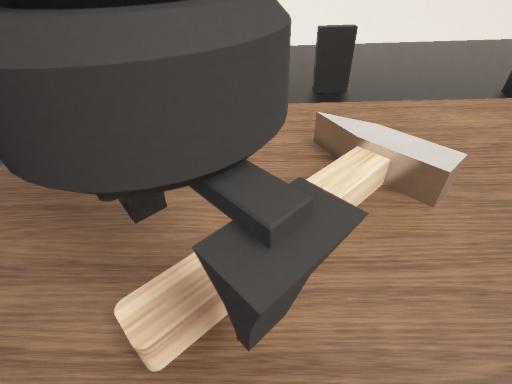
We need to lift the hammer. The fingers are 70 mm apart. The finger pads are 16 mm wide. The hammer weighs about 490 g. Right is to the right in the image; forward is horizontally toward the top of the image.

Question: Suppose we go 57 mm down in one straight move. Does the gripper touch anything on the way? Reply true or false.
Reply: true
